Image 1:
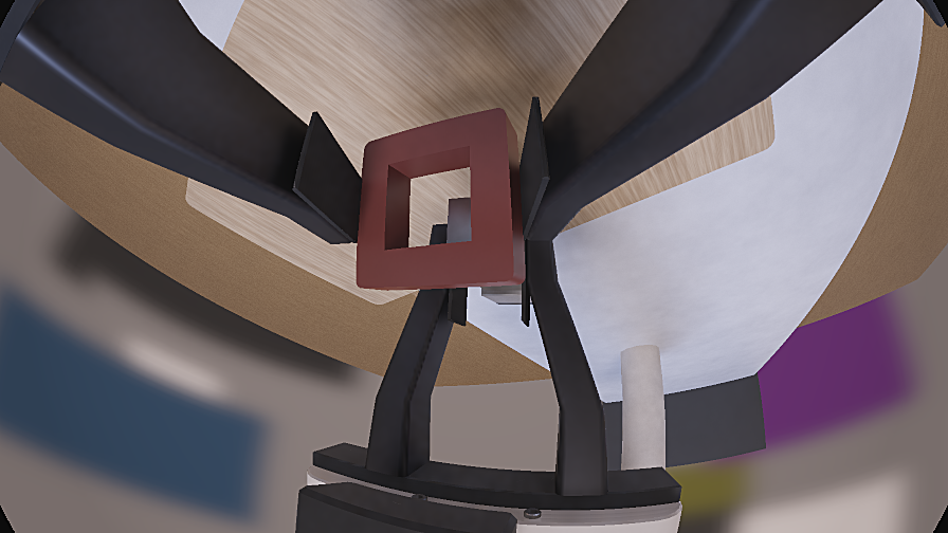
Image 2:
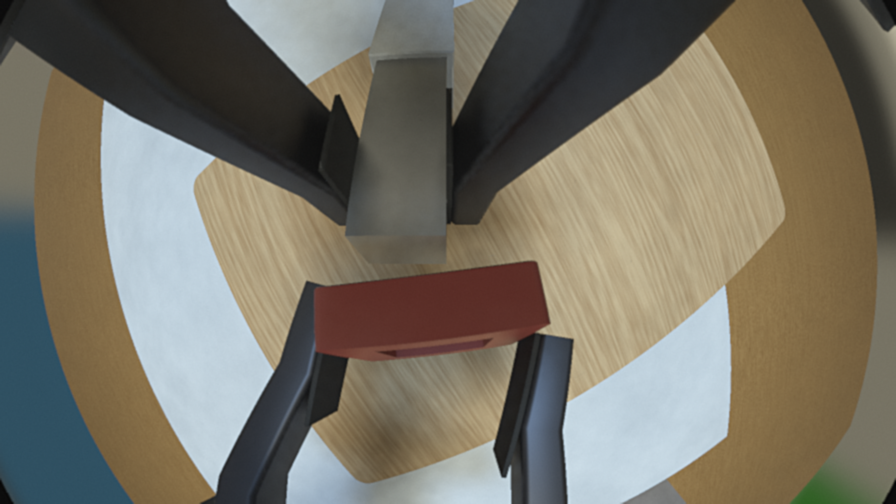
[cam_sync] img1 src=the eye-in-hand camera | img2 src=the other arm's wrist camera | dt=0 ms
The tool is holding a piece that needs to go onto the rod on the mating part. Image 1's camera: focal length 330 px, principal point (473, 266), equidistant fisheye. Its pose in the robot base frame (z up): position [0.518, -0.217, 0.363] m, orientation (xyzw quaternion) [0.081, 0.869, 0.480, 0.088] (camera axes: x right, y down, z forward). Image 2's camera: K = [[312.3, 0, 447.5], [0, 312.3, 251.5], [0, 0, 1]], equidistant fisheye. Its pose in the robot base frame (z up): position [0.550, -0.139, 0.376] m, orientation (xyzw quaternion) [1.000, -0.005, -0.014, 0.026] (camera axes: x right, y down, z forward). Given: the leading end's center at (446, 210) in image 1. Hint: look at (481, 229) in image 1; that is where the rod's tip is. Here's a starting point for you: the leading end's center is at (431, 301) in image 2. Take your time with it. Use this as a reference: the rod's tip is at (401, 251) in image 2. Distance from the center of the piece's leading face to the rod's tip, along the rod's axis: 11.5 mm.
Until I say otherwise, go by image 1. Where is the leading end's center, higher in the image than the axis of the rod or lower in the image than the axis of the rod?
higher
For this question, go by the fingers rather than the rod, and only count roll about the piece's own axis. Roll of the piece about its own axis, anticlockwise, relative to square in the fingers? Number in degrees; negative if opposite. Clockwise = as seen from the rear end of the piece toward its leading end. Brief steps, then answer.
Across its leading end, its midline runs from (446, 143) to (446, 288)
Square in the fingers, that would run from (447, 142) to (445, 288)
So it's rolled about 1° anticlockwise
Final answer: 1
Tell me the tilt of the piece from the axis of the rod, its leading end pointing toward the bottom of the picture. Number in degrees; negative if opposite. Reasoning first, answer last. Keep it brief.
Leading end at (446, 210)
10 mm back along its center line: (428, 200)
If it were straight, that would be at (433, 196)
The difference has a component of 2.6 px toward the bottom of the picture
At about 3.78 px/mm, that's 2.6 / 3.78 = 0.7 mm
Its rear end leans asin(0.7 / 10) = 4° that way, so its leading end points toward the top of the picture
Final answer: -4
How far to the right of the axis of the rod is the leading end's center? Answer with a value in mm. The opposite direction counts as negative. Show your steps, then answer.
Leading end at (446, 210), rod at (481, 229)
Gap along the axis ≈ 11.5 mm
Pushed straight on, it lands at (458, 224)
Its miss has a component of 23.8 px to the left
Scale that way ≈ 3.27 px/mm
Offset = 23.8 / 3.27 = 7.3 mm
Final answer: -7.3
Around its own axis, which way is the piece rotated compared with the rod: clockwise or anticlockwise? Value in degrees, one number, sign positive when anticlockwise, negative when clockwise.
1
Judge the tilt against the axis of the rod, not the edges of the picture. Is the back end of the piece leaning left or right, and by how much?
Left, 7°
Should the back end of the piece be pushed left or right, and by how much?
Right, 7°
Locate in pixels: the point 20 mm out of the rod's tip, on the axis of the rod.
(463, 205)
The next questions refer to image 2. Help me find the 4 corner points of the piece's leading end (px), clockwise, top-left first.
(310, 286), (540, 258), (505, 307), (369, 323)
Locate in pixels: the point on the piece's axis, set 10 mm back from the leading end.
(436, 343)
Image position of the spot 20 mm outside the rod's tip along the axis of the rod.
(398, 336)
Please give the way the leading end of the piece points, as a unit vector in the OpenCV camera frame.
[-0.13, -0.92, 0.37]
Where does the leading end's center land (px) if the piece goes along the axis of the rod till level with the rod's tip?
(432, 254)
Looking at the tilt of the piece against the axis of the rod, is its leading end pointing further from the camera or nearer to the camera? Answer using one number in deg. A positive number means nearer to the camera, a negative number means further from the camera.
-5
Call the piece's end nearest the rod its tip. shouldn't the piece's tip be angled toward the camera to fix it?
yes
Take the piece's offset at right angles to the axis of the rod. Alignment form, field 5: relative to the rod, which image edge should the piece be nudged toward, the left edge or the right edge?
Left edge
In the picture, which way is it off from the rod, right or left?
right
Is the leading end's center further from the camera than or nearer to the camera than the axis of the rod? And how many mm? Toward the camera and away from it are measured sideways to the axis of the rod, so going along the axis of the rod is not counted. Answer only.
further, 1.4 mm
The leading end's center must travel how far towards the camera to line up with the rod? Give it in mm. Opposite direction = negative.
1.4
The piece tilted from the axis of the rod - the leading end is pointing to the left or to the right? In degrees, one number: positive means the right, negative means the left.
-7
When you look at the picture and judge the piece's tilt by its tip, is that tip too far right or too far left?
The tip is too far left.
